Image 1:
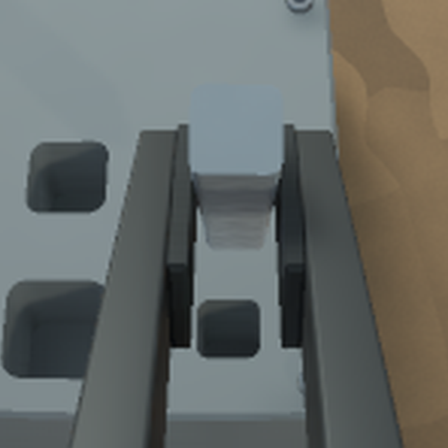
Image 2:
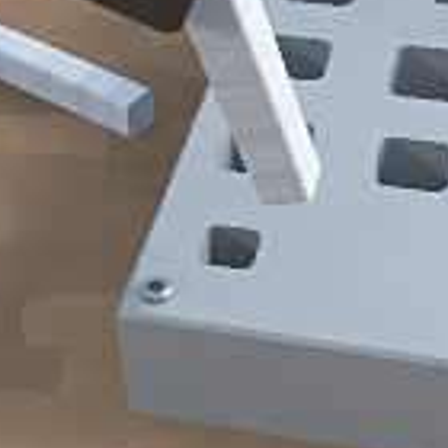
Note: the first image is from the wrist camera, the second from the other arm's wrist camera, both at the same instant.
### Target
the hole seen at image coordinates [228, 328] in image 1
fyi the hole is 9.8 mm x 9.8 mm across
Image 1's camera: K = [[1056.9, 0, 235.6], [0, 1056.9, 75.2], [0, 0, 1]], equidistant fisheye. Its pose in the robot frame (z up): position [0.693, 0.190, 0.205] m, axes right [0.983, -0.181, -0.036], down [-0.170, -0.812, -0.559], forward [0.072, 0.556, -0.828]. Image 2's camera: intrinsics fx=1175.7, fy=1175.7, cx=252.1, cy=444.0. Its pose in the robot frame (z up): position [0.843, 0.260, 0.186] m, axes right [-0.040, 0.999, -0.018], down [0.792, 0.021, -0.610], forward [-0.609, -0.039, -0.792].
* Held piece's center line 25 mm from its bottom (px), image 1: (236, 190)
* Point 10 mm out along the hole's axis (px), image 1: (225, 305)

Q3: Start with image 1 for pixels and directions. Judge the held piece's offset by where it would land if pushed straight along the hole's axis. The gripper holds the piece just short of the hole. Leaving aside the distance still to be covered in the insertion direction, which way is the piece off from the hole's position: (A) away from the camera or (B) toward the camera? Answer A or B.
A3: A

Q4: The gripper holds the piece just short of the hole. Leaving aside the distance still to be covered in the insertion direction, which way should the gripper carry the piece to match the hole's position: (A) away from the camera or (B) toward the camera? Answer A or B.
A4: B
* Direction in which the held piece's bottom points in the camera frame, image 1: [0.00, 0.28, 0.96]
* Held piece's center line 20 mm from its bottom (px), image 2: (248, 77)
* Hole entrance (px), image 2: (229, 246)
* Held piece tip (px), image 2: (290, 185)
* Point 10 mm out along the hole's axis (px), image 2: (227, 200)

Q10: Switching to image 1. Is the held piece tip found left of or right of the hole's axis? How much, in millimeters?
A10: 3 mm right
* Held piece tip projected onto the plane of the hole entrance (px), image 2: (289, 262)
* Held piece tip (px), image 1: (236, 220)
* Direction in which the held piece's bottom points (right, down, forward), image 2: [0.32, 0.60, 0.73]
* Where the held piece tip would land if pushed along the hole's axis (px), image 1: (239, 265)

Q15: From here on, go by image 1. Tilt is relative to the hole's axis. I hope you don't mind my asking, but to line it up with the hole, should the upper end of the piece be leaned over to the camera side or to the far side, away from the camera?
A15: Far side

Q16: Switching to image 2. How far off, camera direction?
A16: 4 mm too close to the camera.

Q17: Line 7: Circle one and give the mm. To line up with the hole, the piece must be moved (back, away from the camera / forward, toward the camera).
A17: Back, away from the camera, 4 mm
